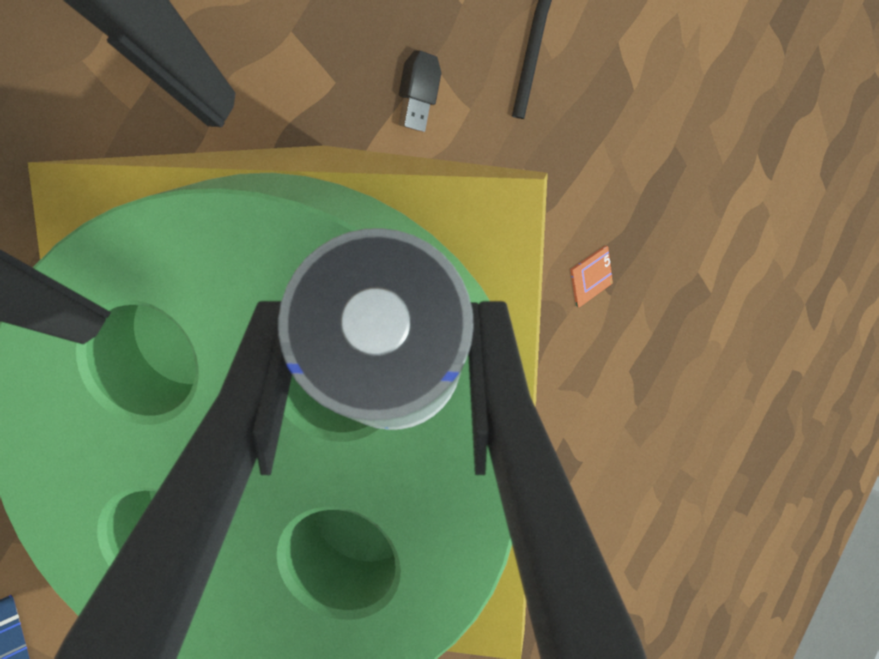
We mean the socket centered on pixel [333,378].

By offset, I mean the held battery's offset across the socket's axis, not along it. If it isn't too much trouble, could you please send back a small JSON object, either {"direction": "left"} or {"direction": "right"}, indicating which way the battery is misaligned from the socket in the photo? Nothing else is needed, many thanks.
{"direction": "right"}

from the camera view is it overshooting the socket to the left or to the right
to the right

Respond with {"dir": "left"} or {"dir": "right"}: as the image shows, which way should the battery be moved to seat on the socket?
{"dir": "left"}

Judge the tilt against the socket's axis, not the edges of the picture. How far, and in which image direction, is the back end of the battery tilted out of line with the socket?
9° to the right

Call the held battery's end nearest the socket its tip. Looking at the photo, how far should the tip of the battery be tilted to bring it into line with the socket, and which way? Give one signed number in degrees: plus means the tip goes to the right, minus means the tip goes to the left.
9°

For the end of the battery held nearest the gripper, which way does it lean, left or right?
right

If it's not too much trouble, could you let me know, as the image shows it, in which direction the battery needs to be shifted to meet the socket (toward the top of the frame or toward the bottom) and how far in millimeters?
Toward the bottom of the frame, 13.2 mm

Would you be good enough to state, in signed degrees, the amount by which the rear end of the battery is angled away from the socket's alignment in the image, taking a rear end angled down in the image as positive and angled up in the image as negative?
-25°
